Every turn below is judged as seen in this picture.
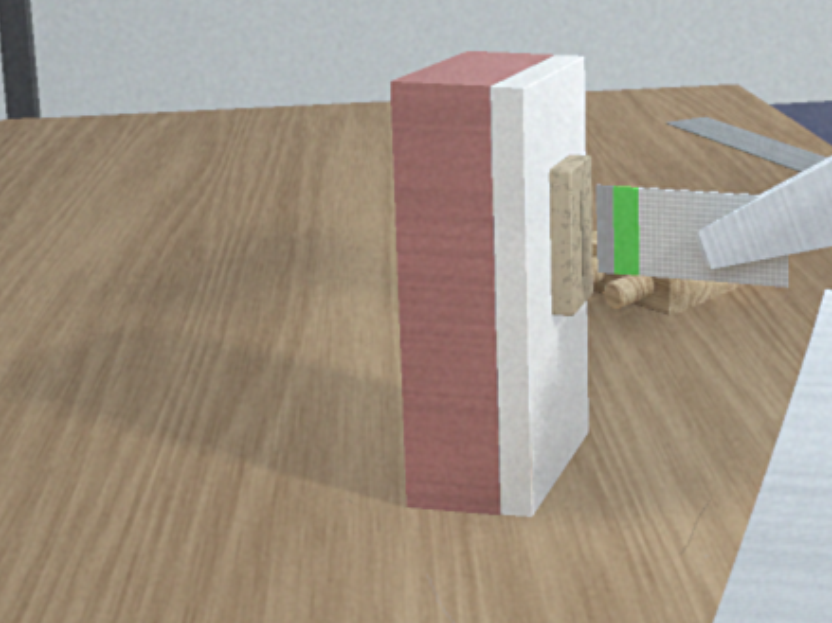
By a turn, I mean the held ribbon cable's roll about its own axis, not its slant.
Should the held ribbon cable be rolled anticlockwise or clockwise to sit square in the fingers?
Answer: clockwise
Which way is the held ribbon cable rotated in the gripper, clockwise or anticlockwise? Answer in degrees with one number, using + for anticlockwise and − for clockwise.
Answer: +7
